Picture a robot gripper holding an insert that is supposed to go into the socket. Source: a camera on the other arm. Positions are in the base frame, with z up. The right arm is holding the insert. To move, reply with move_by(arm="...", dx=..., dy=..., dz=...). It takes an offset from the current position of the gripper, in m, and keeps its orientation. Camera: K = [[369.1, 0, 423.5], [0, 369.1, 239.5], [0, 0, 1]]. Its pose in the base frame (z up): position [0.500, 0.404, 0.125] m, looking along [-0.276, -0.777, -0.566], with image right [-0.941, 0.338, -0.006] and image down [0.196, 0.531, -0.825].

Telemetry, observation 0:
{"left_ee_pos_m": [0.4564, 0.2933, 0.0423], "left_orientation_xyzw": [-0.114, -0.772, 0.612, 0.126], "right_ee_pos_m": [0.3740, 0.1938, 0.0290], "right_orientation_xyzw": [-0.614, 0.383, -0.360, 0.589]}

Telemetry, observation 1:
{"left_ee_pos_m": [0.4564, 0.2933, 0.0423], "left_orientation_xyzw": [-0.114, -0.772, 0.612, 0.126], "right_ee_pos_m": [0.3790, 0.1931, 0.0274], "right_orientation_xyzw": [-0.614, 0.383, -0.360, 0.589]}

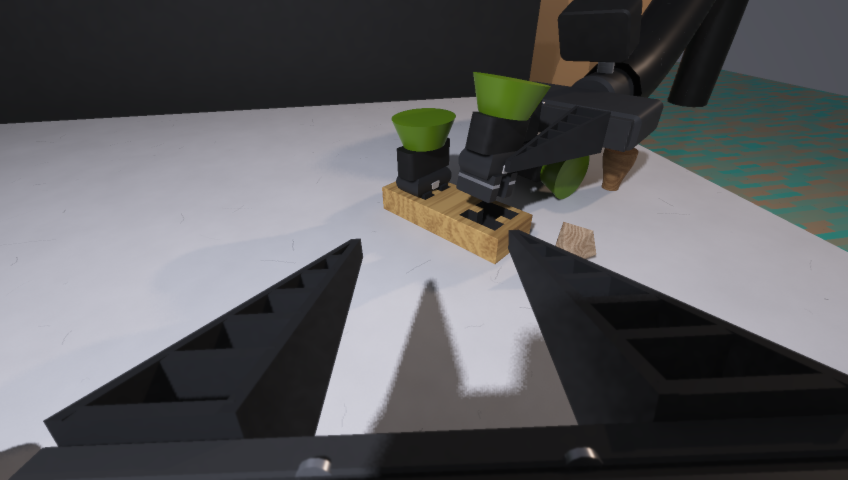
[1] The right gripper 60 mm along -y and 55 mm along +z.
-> move_by(arm="right", dx=0.0000, dy=-0.0600, dz=0.0550)
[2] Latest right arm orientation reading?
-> [-0.614, 0.383, -0.360, 0.589]
